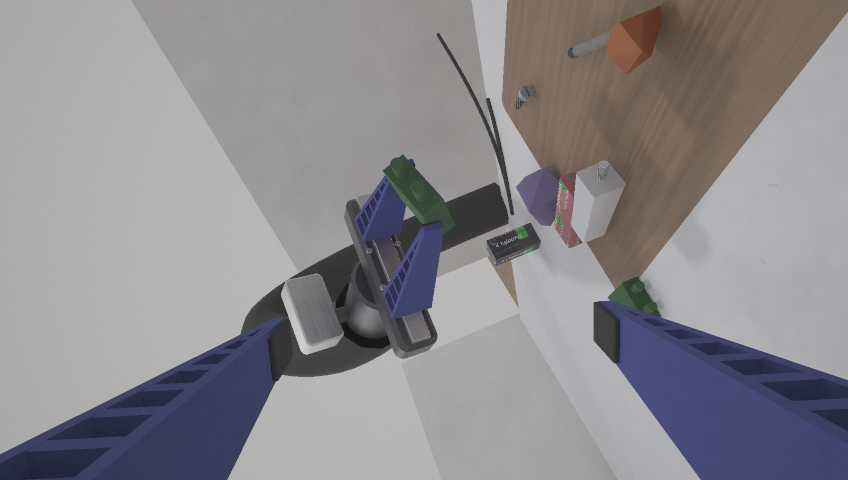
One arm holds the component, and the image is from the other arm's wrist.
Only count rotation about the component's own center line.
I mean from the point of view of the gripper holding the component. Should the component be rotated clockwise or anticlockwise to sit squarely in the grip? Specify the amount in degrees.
anticlockwise, 16°
